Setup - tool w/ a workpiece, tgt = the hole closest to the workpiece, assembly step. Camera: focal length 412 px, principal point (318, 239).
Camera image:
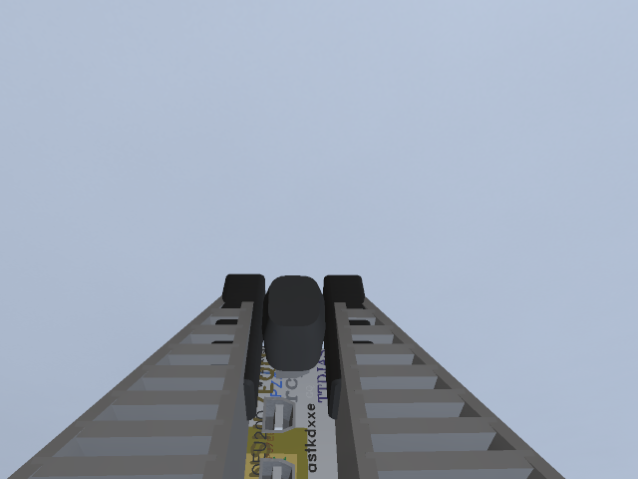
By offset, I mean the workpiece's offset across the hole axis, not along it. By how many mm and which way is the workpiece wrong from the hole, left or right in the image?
0.9 mm right

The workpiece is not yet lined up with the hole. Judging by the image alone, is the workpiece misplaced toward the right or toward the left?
Toward the right

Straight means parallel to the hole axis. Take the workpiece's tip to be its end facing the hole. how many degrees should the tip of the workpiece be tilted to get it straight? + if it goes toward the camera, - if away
+11°

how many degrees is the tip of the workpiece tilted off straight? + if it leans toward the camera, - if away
-11°

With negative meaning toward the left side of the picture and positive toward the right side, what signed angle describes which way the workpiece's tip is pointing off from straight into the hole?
+3°
